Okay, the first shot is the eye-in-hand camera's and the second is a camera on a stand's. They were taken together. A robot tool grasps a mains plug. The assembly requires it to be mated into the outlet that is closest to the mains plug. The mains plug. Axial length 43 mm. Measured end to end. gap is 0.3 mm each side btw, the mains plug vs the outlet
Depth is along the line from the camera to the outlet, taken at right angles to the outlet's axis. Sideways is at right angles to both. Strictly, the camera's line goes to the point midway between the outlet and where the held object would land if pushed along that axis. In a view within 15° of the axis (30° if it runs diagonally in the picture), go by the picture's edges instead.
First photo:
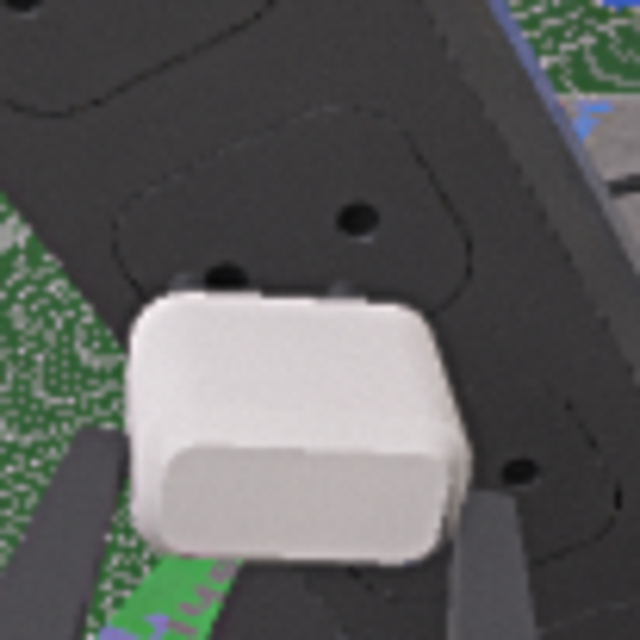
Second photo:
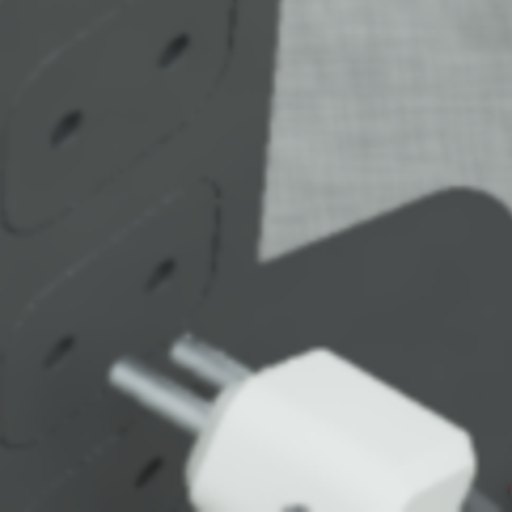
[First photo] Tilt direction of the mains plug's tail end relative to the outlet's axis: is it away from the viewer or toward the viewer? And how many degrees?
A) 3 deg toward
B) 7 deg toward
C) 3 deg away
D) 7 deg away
B
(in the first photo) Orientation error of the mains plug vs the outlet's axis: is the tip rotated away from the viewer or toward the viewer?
Away
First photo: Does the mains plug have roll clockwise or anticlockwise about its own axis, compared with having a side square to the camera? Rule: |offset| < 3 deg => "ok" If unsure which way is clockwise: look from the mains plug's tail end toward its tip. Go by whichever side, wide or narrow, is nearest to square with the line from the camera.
Clockwise
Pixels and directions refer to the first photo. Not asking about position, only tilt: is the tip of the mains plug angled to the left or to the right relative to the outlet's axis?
Left
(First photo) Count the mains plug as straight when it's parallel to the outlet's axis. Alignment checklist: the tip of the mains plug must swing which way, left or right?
right
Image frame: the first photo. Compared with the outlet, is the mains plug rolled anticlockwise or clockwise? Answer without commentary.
Clockwise
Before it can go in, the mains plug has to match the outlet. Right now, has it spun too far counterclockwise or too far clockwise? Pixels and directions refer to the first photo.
clockwise
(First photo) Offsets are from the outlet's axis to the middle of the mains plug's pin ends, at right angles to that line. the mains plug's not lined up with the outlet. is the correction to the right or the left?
to the right
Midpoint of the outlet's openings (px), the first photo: (292, 252)
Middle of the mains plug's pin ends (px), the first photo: (266, 291)
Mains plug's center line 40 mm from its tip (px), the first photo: (301, 485)
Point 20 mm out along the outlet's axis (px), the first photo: (279, 347)
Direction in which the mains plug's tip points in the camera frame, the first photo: [-0.12, -0.56, 0.82]
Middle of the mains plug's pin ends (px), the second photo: (147, 357)
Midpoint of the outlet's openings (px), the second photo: (111, 314)
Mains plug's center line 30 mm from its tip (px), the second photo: (335, 472)
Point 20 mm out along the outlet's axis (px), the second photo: (214, 406)
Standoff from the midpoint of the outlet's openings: 9 mm
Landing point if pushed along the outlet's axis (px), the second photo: (100, 316)
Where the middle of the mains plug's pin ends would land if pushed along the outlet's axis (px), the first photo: (272, 249)
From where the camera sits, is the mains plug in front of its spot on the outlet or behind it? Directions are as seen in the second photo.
in front
